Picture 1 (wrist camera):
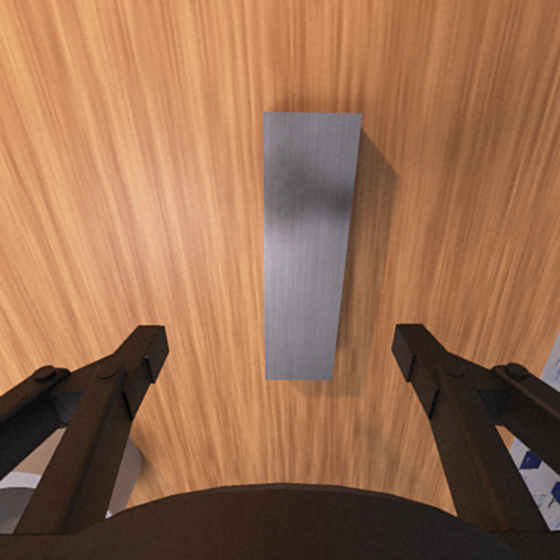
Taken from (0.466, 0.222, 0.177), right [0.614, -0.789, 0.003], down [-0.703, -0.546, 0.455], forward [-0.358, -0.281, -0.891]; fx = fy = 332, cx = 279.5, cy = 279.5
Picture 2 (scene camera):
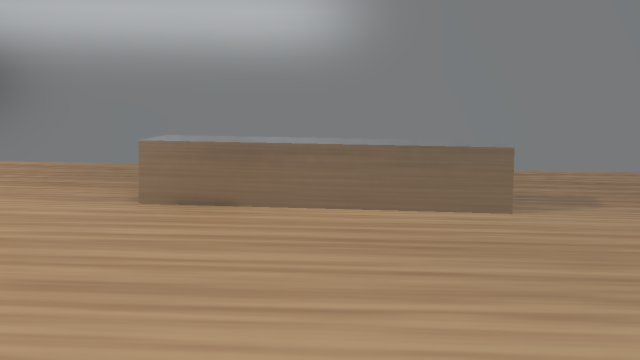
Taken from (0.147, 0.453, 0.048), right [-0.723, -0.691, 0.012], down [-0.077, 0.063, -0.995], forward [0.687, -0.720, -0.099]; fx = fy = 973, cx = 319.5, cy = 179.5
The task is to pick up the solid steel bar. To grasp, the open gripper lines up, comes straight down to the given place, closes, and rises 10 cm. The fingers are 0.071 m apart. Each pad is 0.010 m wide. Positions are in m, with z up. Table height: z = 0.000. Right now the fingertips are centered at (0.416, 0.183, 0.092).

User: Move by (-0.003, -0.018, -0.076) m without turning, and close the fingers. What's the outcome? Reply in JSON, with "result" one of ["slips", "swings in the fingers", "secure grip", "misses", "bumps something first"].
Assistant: {"result": "secure grip"}

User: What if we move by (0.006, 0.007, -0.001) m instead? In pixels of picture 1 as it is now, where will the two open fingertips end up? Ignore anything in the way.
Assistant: (158, 311) and (390, 310)

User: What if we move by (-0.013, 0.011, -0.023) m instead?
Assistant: (143, 310) and (330, 309)

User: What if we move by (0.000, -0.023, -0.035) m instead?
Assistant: (239, 314) and (405, 313)

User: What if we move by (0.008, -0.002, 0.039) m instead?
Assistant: (137, 436) and (486, 434)

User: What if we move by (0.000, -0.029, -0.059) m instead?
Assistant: (253, 294) and (396, 293)

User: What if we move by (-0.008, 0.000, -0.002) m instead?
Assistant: (157, 349) and (373, 348)

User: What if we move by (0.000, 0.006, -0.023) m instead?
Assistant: (172, 293) and (363, 292)
